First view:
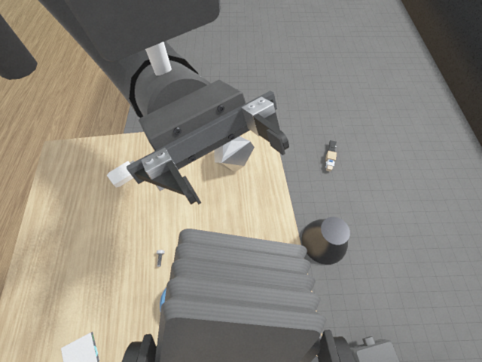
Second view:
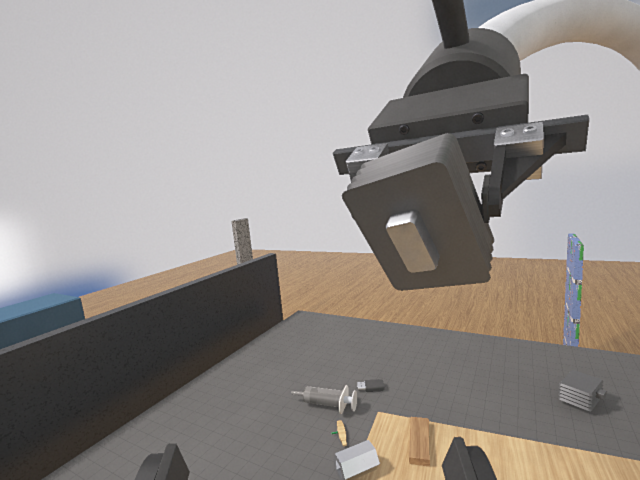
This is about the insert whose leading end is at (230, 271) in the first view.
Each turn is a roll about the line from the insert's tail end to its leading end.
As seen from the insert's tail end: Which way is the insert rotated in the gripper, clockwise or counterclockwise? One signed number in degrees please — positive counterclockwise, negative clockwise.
-13

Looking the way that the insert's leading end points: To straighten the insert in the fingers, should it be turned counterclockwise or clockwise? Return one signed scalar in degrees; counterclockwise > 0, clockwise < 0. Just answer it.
13
